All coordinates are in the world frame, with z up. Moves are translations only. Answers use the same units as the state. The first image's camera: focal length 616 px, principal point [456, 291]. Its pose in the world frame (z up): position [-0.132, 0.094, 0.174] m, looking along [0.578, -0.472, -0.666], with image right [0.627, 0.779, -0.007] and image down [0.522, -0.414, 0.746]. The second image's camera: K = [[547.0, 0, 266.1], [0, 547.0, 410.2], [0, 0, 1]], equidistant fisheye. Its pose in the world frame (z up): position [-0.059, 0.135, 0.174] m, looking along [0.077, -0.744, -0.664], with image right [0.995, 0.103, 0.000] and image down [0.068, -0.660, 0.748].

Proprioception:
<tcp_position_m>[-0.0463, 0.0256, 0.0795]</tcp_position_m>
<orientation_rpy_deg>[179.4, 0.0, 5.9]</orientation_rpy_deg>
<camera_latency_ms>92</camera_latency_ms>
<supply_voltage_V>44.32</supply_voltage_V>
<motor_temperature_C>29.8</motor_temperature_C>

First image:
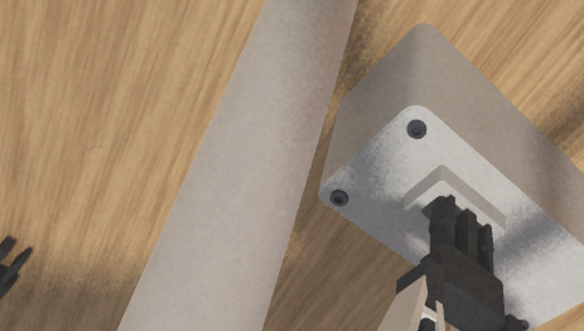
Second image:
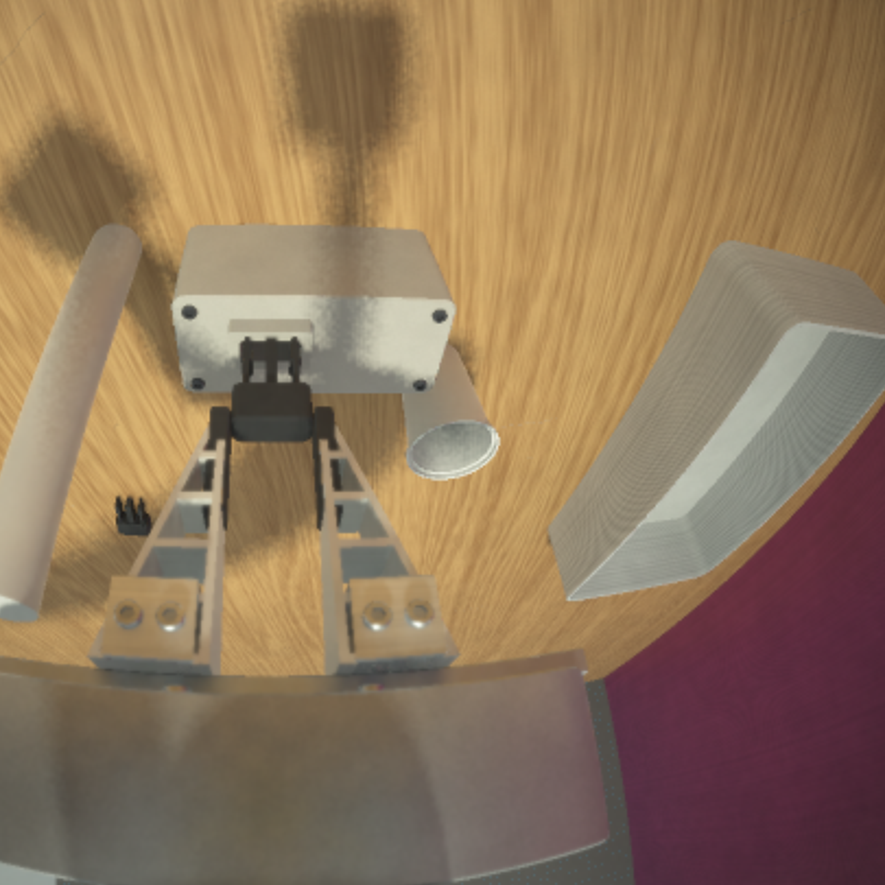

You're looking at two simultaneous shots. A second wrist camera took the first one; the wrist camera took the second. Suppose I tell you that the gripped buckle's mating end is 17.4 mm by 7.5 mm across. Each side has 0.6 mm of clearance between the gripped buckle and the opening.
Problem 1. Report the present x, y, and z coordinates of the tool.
[-0.0463, 0.0256, 0.0795]
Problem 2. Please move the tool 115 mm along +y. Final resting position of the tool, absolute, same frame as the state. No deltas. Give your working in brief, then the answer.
Now at [-0.0463, 0.0256, 0.0795]
Move by [0.0000, 0.1150, 0.0000]
x: -0.0463 + 0.0000 = -0.0463
y: 0.0256 + 0.1150 = 0.1406
z: 0.0795 + 0.0000 = 0.0795
Answer: [-0.0463, 0.1406, 0.0795]
